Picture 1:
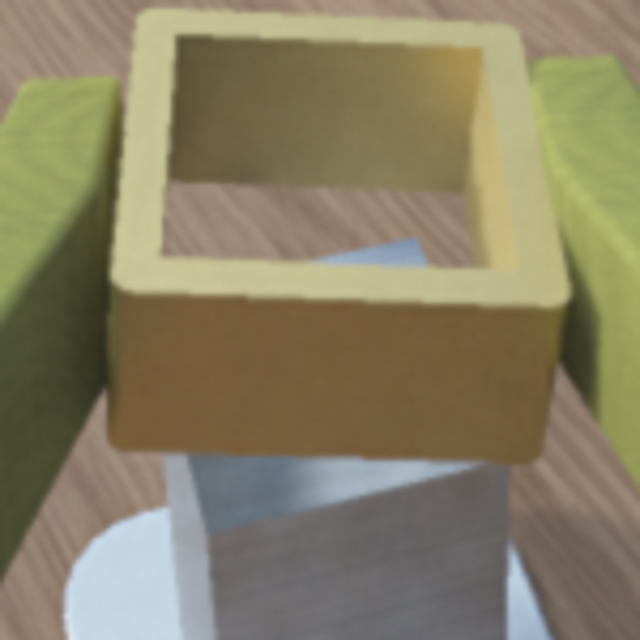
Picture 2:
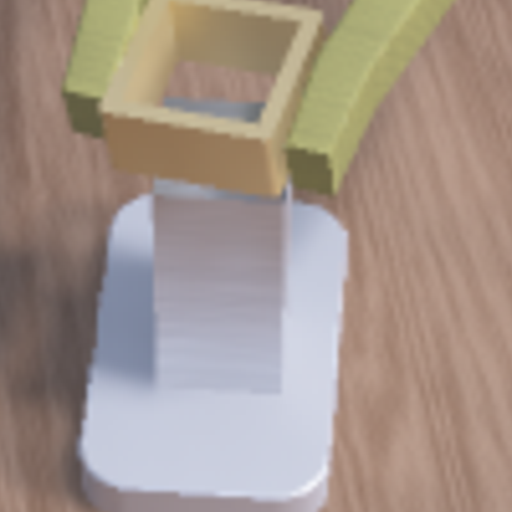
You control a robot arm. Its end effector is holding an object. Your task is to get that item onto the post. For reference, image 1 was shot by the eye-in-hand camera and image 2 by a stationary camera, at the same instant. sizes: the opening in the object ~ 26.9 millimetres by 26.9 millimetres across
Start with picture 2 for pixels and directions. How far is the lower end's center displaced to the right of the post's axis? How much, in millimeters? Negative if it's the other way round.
0
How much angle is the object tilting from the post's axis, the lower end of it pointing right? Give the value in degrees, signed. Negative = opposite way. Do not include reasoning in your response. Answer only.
6
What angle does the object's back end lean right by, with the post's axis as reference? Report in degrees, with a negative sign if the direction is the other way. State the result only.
-6
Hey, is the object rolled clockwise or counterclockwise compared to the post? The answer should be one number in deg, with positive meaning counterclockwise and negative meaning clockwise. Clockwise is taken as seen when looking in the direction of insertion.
-14
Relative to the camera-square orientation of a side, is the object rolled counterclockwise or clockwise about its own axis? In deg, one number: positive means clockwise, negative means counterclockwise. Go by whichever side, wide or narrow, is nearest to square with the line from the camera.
25
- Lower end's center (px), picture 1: (320, 297)
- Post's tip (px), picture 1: (320, 373)
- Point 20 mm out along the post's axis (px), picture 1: (312, 199)
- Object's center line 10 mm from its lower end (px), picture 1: (329, 205)
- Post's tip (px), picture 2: (223, 149)
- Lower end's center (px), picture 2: (221, 120)
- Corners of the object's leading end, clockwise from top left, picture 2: (167, 44), (332, 71), (278, 200), (109, 170)
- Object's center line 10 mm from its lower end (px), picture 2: (215, 84)
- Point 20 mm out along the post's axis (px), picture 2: (223, 78)
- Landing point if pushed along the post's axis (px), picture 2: (221, 150)
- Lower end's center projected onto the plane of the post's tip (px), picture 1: (323, 369)
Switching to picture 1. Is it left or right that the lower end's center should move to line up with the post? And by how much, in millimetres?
0 mm
